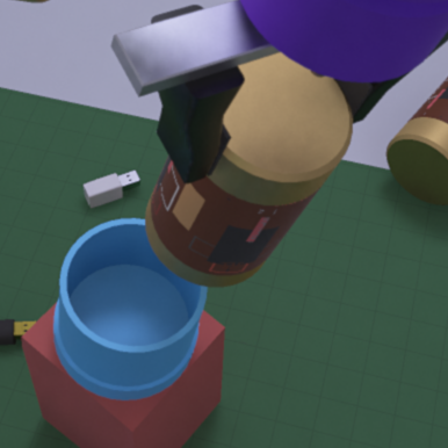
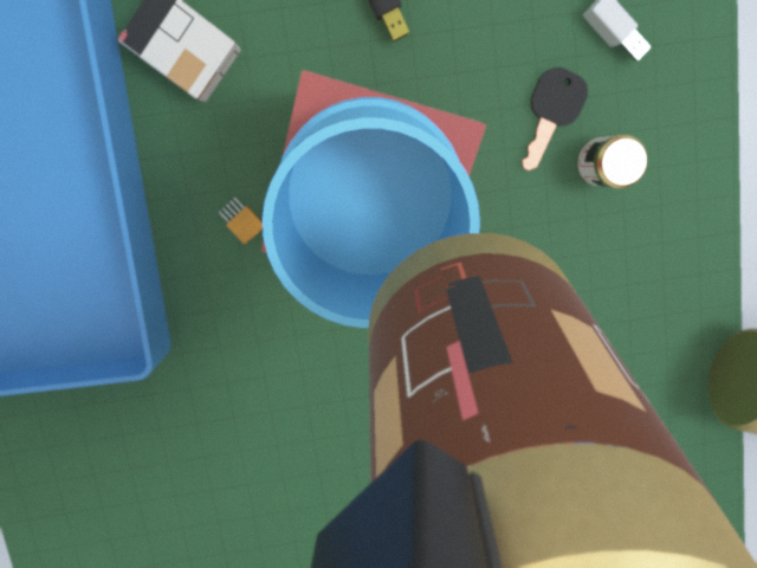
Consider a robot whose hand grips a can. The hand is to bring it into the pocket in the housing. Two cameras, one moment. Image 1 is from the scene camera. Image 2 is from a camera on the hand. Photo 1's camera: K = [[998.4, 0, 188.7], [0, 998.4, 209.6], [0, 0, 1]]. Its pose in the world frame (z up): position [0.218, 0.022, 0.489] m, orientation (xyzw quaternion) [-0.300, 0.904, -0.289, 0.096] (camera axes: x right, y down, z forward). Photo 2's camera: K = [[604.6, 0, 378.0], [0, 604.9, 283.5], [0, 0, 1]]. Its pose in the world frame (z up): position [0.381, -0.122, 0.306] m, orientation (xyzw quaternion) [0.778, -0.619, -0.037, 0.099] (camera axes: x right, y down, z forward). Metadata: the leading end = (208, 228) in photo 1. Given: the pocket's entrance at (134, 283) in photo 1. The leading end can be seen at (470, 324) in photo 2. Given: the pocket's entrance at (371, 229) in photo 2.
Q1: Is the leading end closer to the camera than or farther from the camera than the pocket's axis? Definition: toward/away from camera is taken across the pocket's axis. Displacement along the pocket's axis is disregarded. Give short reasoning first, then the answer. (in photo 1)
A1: Photo 1: leading end at (208, 228), pocket at (134, 283)
Photo 2: leading end at (470, 324), pocket at (371, 229)
Let g be the gap along the axis, d the offset away from photo 1's camera, and s the offset to the right in photo 1
s ≈ 23.9 mm
In photo 1 it looks 27.0 mm out along the axis: 0.43 g + 0.9 d - 0.06 s = 27.0
In photo 2 it looks 24.6 mm across the axis (right is positive): 0.99 d + 0.17 s = 24.6
Solving: g = 22.7 mm, d = 20.7 mm
Answer: Farther

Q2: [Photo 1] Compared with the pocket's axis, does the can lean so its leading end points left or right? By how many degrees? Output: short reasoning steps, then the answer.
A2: Leading end at (208, 228)
50 mm back along its center line: (242, 169)
If it were straight, that would be at (228, 162)
The difference has a component of 15.3 px right
At about 2.78 px/mm, that's 15.3 / 2.78 = 5.5 mm
Its back end leans asin(5.5 / 50) = 6° that way, so its leading end points left
Answer: Left, 6°

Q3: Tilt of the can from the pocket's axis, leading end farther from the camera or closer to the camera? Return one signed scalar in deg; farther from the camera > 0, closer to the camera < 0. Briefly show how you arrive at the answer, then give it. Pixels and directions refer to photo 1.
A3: If it were straight, the can would be seen about 30° from end-on
It's seen about 29° from end-on
Its back end leans 30 - 29 = 1° closer to the camera, so its leading end points farther from the camera
Answer: 1
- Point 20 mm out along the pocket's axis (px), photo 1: (138, 261)
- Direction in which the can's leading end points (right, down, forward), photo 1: [-0.23, 0.44, 0.87]
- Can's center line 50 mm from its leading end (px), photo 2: (513, 464)
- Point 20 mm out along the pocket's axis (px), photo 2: (372, 251)
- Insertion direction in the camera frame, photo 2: [-0.02, -0.35, 0.94]
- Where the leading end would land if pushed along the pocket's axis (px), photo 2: (458, 293)
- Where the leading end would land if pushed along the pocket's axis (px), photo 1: (200, 253)

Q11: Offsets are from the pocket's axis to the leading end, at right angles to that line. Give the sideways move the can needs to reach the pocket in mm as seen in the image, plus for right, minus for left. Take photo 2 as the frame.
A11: -19.7 mm

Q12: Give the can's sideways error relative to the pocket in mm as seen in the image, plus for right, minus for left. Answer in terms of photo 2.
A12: +19.7 mm

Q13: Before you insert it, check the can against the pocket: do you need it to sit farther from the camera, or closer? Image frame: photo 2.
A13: Closer

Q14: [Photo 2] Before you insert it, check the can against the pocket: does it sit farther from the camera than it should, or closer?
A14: Farther
